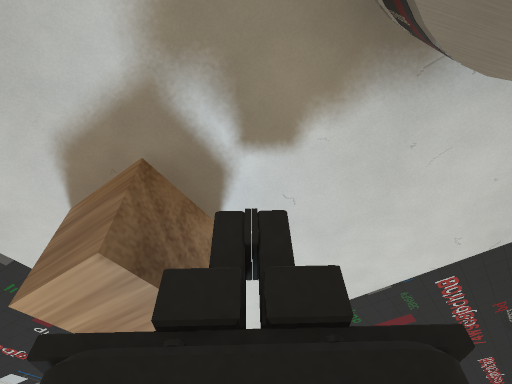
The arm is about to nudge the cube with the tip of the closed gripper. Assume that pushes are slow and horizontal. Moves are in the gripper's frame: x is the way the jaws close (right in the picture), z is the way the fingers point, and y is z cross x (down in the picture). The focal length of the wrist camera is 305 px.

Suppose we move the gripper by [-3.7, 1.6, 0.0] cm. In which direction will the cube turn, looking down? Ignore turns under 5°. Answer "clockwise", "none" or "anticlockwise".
none

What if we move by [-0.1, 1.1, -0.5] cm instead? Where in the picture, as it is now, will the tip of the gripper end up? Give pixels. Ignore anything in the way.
[250, 258]

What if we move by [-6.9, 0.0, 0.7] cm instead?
[69, 216]
